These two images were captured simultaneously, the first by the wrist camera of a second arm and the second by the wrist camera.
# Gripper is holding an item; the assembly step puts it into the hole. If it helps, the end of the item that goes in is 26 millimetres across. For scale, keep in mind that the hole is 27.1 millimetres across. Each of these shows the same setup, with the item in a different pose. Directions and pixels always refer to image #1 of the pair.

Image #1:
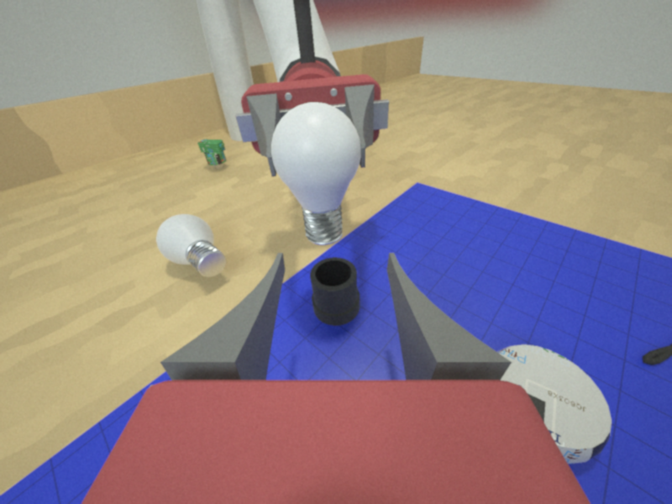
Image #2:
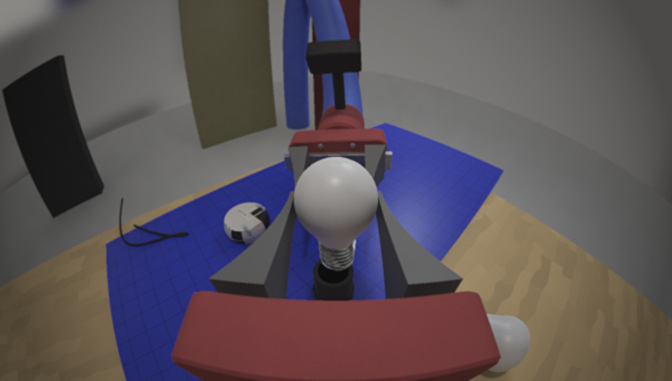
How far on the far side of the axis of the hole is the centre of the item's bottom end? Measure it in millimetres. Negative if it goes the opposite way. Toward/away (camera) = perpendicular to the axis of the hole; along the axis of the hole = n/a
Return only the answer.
9
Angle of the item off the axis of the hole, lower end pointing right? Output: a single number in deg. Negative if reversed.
-1
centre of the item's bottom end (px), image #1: (324, 234)
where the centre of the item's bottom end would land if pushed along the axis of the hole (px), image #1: (328, 264)

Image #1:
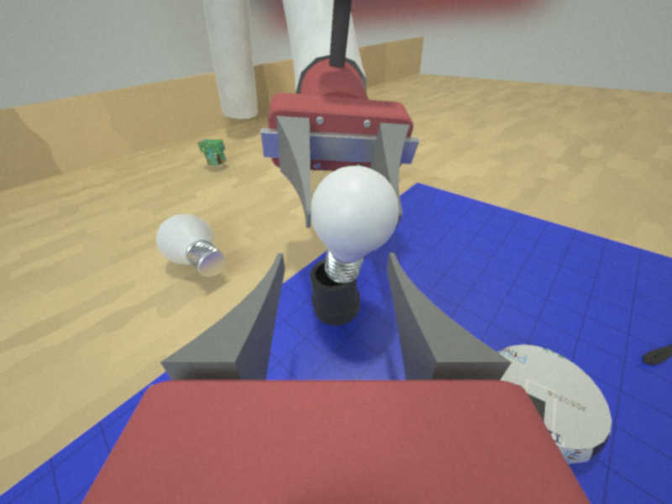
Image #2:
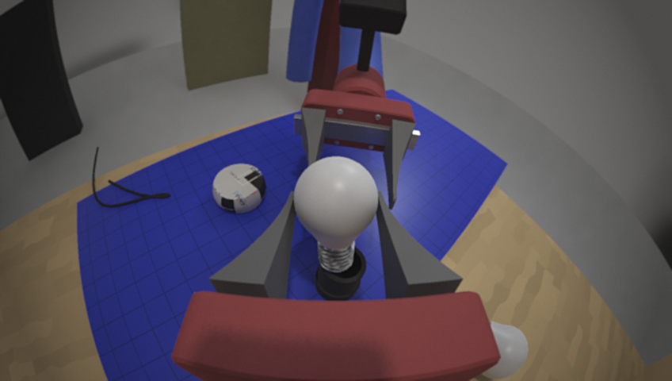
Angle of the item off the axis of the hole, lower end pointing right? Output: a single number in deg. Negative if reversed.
-9
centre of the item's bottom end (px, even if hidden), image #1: (342, 269)
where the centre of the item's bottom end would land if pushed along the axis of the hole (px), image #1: (342, 272)

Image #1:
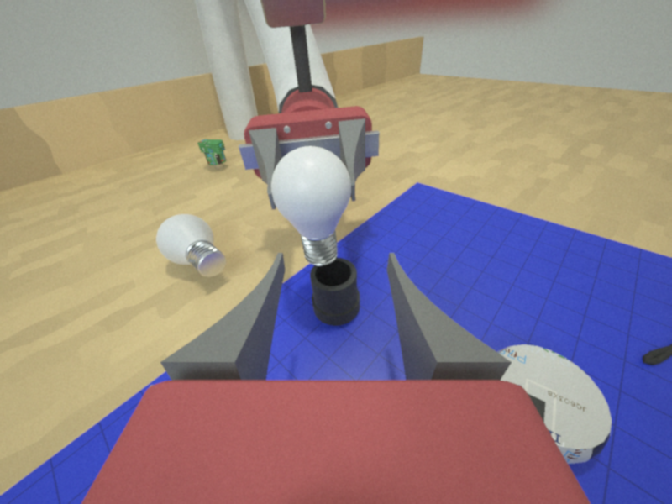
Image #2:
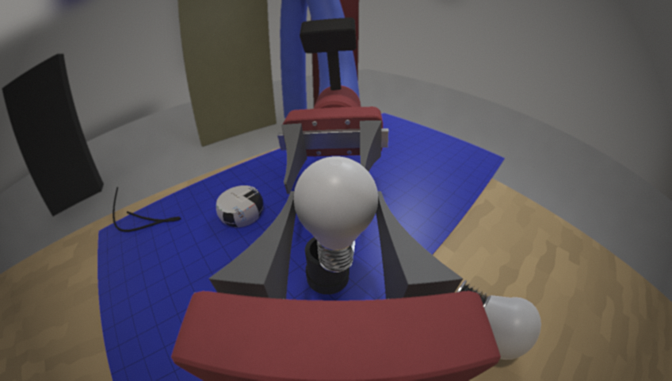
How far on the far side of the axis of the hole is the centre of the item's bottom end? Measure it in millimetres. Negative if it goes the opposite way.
15
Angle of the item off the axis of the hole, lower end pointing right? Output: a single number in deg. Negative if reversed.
0
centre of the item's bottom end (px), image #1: (321, 255)
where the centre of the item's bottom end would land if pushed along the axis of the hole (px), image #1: (321, 259)

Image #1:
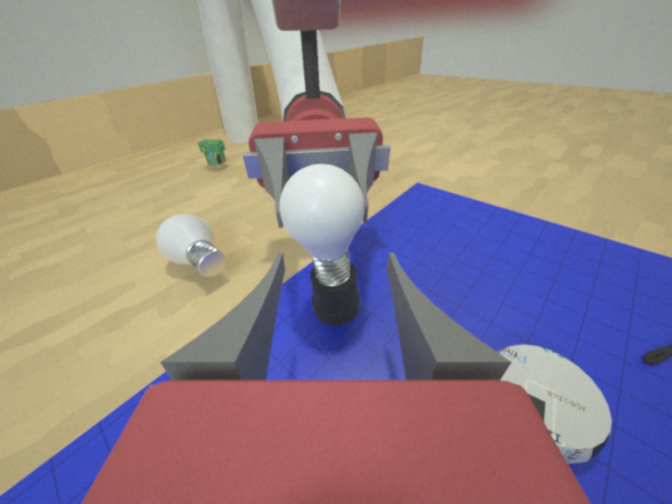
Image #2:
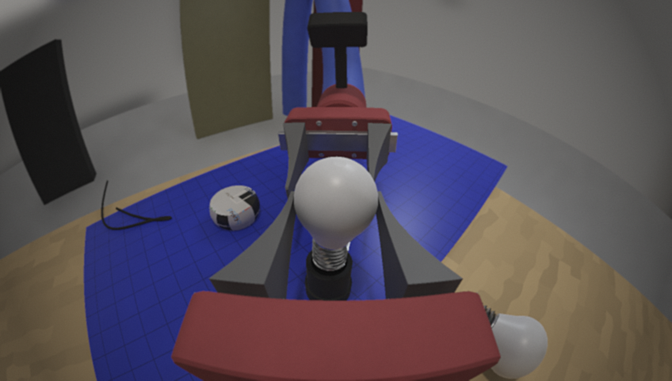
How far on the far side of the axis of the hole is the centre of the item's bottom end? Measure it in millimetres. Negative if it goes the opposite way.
-2
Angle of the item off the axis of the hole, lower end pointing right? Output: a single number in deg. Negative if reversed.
3
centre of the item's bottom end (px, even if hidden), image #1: (333, 274)
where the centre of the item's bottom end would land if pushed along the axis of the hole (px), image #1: (333, 274)
